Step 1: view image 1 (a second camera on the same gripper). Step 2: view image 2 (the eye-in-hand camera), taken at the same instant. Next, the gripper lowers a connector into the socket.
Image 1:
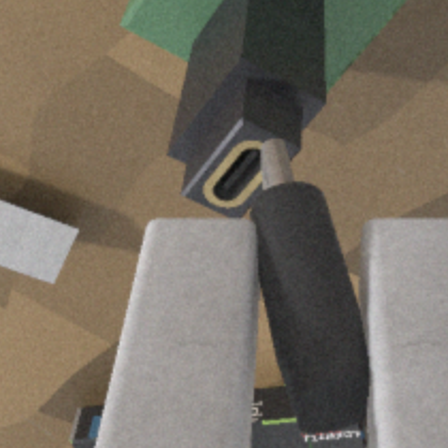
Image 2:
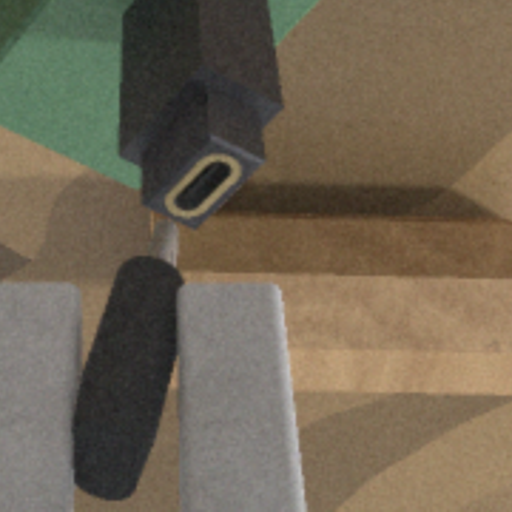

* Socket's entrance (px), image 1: (239, 174)
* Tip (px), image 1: (273, 164)
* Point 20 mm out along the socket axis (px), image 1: (222, 322)
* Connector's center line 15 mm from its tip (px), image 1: (304, 287)
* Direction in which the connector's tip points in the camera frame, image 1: [-0.22, -0.65, 0.72]
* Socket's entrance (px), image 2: (202, 186)
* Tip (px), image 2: (166, 247)
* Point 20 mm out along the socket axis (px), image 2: (211, 353)
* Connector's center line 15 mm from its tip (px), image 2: (133, 358)
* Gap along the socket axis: 0.40 cm
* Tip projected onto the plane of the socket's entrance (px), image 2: (166, 217)
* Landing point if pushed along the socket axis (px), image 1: (274, 139)
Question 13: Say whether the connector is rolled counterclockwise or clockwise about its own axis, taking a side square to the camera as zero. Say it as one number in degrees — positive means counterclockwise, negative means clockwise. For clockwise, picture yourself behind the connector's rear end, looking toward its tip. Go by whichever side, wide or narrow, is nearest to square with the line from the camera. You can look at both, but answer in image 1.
-9
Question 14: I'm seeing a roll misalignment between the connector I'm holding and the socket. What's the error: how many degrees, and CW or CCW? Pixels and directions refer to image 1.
34° CCW
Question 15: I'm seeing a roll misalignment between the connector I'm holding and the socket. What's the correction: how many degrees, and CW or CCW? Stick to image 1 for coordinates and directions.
34° CW
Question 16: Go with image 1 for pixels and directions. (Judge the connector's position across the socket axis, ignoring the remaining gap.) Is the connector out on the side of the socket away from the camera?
No
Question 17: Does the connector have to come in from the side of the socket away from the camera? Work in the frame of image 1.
No
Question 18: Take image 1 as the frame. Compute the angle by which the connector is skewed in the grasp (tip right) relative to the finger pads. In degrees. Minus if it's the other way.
-13
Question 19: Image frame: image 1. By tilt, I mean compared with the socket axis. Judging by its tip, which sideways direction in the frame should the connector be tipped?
Right
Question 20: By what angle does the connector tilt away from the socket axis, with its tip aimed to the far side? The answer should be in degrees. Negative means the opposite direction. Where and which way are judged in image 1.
-7
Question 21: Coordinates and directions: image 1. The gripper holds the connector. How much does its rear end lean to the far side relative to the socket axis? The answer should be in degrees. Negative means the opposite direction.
7
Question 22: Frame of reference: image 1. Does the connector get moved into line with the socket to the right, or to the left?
left
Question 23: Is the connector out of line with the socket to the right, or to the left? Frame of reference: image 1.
right
